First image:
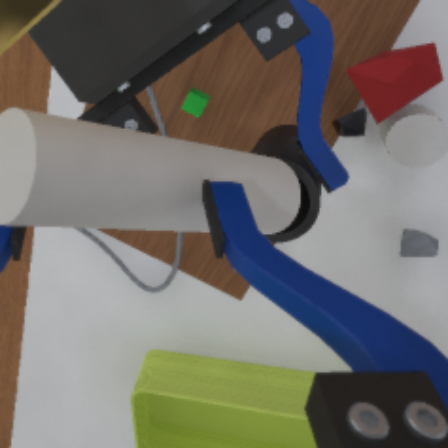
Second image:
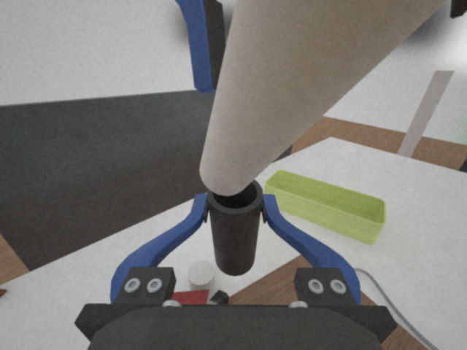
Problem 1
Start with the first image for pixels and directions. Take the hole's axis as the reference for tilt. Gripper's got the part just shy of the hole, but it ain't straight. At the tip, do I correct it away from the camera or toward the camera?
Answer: Toward
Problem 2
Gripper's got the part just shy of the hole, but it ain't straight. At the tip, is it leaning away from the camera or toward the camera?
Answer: Away
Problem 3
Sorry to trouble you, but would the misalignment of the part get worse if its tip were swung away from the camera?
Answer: Yes
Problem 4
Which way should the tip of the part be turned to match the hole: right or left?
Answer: Left
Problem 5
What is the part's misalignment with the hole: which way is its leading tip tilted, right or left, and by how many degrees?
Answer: Right, 32 degrees
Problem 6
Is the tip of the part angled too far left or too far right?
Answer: Too far right
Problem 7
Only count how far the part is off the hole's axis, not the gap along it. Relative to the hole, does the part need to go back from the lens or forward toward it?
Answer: Back from the lens, 7.5 mm.
